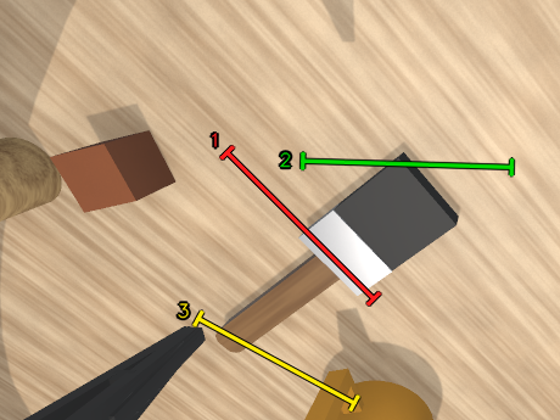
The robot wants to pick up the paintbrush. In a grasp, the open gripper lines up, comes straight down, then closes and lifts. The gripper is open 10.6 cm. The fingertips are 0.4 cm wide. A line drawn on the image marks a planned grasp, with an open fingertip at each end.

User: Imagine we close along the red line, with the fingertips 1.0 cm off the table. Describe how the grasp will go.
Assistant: It's held firmly, and lifts cleanly.
